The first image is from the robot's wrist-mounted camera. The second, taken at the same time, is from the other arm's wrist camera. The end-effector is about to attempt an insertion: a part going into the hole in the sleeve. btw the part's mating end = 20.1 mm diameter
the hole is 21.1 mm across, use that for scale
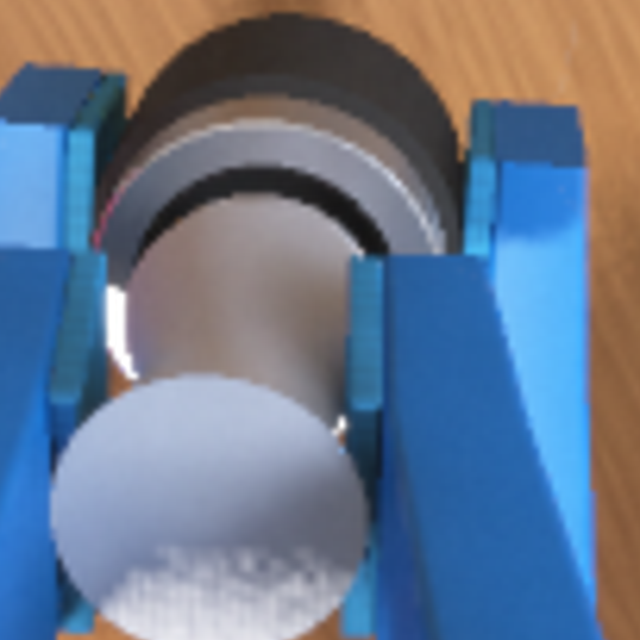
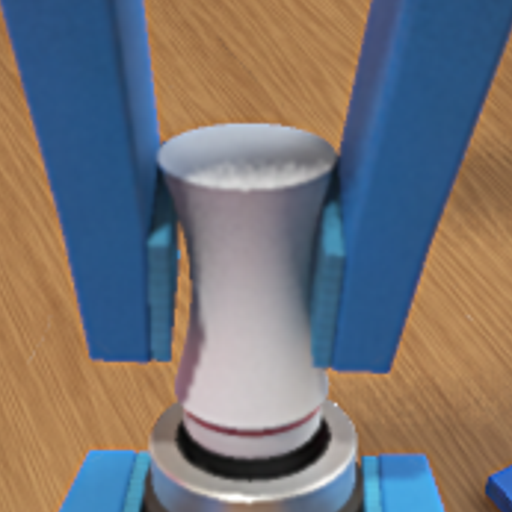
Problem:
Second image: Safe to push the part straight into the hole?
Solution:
Yes. It's lined up and straight, so guide it straight in.
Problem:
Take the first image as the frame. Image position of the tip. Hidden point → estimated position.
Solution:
(261, 299)
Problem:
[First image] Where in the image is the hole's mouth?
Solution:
(265, 289)
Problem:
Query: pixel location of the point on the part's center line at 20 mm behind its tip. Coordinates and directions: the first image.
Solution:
(237, 397)
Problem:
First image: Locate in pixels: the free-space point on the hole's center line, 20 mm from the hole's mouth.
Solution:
(242, 384)
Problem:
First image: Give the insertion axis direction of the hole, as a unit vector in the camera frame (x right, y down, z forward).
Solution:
[0.06, -0.38, 0.92]
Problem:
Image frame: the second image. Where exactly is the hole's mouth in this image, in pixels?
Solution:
(253, 434)
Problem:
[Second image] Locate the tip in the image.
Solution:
(252, 420)
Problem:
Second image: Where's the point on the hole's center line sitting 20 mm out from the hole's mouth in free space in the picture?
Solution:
(251, 315)
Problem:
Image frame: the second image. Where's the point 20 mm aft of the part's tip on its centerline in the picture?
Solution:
(250, 299)
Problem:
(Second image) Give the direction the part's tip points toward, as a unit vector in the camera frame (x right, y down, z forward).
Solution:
[-0.01, 0.80, 0.61]
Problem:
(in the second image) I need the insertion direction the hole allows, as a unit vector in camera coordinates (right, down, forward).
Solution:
[-0.01, 0.80, 0.61]
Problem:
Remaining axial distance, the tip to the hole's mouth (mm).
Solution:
2.6 mm
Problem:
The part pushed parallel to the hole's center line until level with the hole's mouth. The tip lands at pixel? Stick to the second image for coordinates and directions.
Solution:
(252, 434)
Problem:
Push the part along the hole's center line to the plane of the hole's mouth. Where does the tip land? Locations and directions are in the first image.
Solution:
(264, 288)
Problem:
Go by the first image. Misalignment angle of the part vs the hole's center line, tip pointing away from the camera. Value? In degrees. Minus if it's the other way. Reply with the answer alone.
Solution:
0
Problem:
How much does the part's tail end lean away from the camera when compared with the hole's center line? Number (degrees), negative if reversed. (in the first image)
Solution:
0
